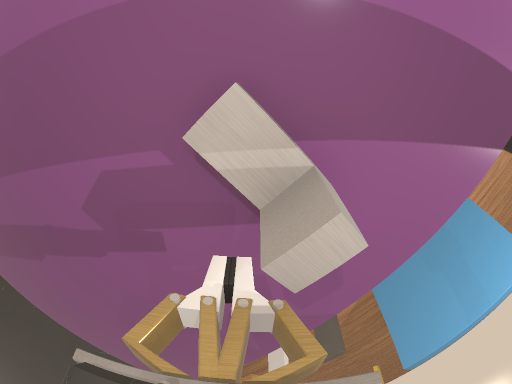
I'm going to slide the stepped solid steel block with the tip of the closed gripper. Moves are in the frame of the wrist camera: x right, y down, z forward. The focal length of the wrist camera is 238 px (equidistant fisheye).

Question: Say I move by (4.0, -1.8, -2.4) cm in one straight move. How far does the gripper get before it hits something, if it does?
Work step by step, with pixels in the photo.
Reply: Path of the gripper's tip: (232, 267) to (314, 244)
Height above the table: 2.9 cm to 4.2 cm
After 1.0 cm, a finger hits the stepped solid steel block at (291, 291).
Answer: About 1.0 cm

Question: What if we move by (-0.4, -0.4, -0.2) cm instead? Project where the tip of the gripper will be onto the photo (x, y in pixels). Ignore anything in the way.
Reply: (225, 261)

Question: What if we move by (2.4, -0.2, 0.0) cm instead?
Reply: (275, 263)
